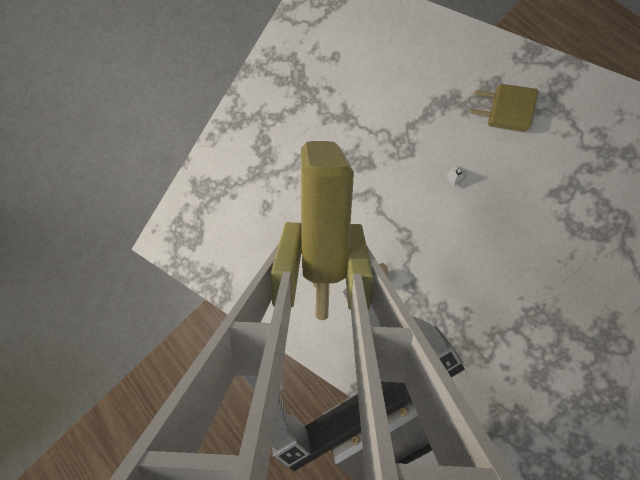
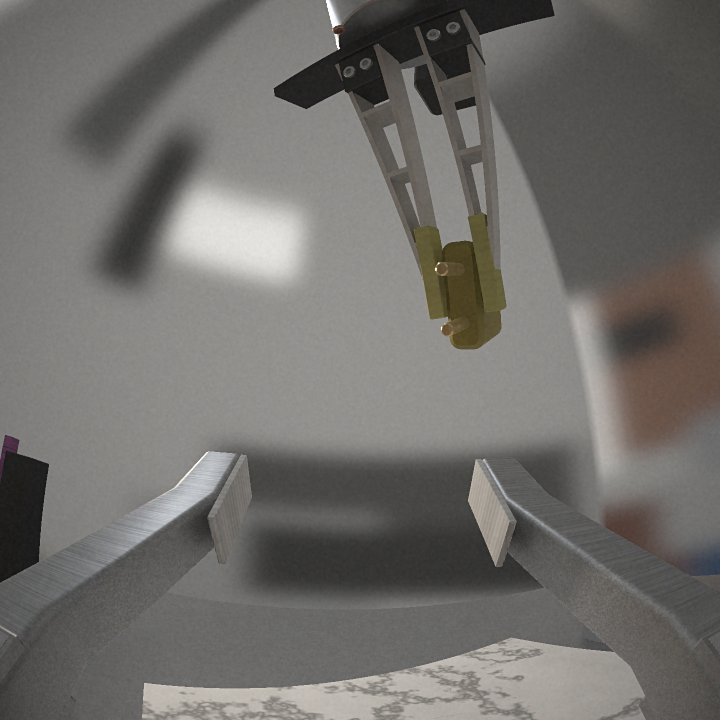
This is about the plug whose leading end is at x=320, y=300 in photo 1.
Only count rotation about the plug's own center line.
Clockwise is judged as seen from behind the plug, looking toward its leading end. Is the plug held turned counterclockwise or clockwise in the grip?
counterclockwise

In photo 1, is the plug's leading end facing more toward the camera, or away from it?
away
